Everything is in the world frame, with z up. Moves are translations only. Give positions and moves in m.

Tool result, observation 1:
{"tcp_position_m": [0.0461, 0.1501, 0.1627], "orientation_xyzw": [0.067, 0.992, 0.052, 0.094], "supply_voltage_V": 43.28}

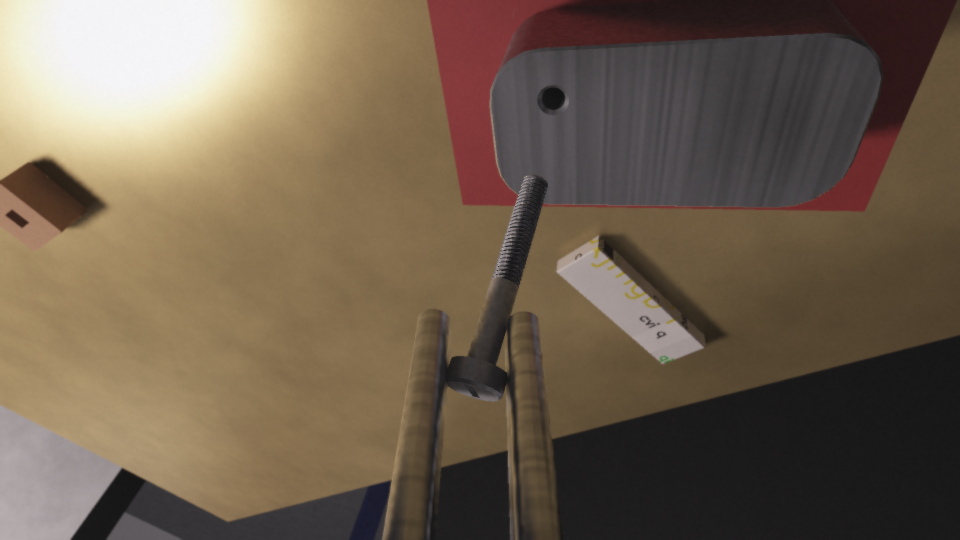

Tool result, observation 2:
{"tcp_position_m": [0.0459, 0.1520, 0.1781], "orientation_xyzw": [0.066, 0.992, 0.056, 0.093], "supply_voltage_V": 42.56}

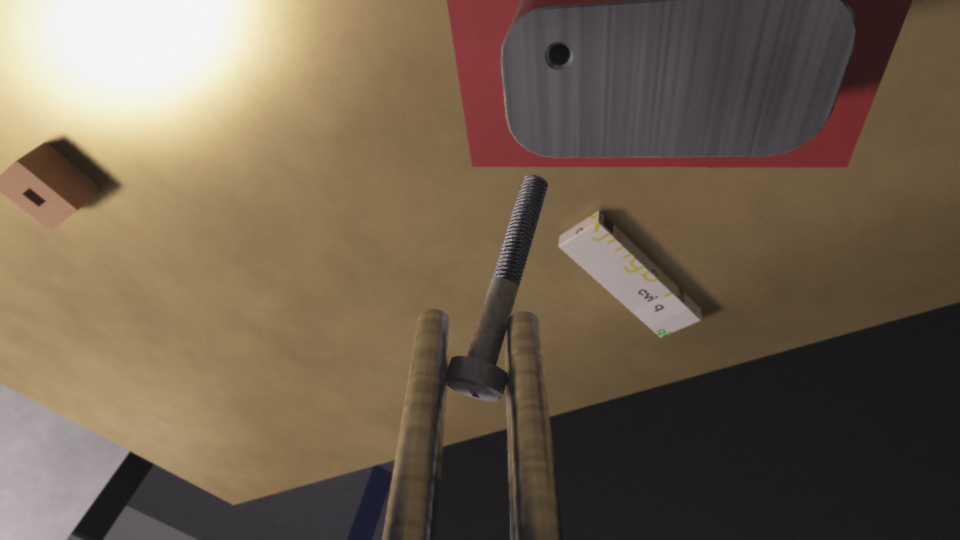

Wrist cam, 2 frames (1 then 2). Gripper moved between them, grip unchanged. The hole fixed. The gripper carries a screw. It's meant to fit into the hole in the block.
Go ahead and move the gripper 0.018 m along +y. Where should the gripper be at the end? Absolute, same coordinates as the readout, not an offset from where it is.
[0.0459, 0.1700, 0.1781]
